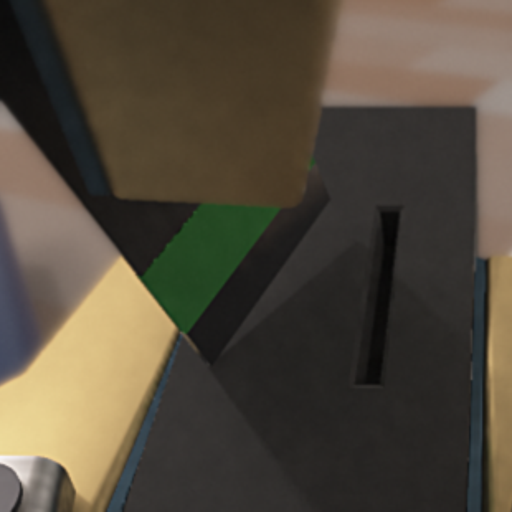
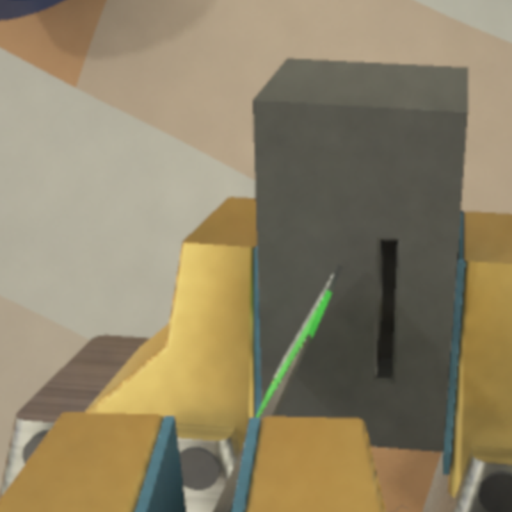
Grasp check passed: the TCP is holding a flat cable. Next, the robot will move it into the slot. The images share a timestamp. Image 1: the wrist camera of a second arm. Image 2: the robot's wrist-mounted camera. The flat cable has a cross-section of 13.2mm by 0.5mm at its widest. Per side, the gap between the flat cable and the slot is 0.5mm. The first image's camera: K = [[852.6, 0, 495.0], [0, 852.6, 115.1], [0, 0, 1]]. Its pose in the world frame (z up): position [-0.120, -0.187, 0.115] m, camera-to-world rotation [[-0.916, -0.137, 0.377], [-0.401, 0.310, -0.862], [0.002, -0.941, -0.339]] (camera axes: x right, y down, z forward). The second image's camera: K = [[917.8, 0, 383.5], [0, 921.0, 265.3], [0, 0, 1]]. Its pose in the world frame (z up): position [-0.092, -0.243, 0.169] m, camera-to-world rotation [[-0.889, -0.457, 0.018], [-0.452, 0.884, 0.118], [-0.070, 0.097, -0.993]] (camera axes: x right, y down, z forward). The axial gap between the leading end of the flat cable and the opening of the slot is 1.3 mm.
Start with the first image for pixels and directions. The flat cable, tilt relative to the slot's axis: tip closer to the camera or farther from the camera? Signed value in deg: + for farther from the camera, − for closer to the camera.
6
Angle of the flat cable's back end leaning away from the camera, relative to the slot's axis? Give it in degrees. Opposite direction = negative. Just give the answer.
-6
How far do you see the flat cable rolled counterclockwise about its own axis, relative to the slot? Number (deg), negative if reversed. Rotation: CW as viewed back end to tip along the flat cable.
-26
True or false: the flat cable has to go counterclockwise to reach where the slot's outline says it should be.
True.
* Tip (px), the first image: [272, 276]
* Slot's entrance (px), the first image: [379, 287]
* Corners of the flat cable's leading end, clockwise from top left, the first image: [324, 198], [330, 200], [212, 365], [206, 362]
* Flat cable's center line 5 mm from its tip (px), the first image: [246, 231]
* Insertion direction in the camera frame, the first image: [0.00, 0.77, 0.63]
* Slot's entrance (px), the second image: [386, 313]
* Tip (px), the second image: [310, 316]
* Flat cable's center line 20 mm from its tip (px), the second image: [237, 477]
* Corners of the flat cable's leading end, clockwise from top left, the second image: [338, 264], [342, 267], [286, 364], [281, 361]
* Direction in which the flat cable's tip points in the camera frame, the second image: [0.20, -0.54, 0.82]
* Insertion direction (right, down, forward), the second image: [0.09, -0.42, 0.90]
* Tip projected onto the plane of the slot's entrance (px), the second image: [313, 309]
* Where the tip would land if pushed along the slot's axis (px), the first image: [275, 289]
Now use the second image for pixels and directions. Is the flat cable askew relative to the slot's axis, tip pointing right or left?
Right
